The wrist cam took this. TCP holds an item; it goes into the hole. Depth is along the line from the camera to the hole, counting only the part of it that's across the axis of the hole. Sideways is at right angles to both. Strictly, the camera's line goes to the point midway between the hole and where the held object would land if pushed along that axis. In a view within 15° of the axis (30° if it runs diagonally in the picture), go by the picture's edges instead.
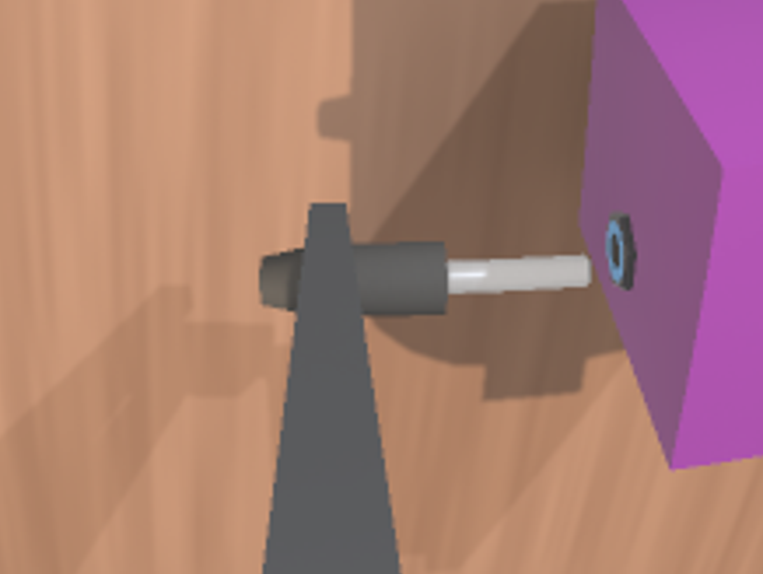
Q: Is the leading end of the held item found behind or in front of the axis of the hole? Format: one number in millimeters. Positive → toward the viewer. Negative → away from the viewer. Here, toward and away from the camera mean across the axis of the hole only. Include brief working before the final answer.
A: Tip at (589, 270), hole at (615, 251)
Gap along the axis ≈ 3.5 mm
Pushed straight in, it lands at (617, 267)
Its miss has a component of 0.8 px toward the viewer
Scale that way ≈ 1.97 px/mm
Offset = 0.8 / 1.97 = 0.4 mm
So: 0.4
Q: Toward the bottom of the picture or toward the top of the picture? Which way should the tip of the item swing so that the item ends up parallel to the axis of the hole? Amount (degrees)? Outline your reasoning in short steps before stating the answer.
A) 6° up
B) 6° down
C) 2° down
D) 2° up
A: Tip at (589, 270)
30 mm back along its center line: (344, 280)
If it were straight, that would be at (344, 287)
The difference has a component of 6.9 px toward the top of the picture
At about 8.08 px/mm, that's 6.9 / 8.08 = 0.9 mm
Its rear end leans asin(0.9 / 30) = 2° that way, so its tip points toward the bottom of the picture
So: D
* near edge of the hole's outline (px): (619, 250)
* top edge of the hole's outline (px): (614, 233)
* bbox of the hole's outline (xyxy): [610, 233, 620, 269]
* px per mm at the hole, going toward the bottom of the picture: 7.9
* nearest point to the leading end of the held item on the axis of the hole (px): (587, 253)
